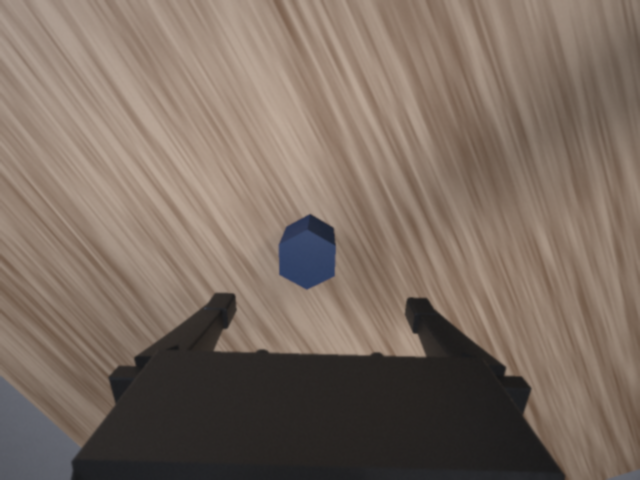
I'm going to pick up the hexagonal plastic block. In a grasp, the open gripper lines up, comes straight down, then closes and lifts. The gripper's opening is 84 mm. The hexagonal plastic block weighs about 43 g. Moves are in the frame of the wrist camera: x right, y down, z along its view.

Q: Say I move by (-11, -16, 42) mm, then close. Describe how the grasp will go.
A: The fingers miss it, and close on air.

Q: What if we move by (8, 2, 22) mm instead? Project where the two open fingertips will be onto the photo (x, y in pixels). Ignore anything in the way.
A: (261, 297) and (408, 301)
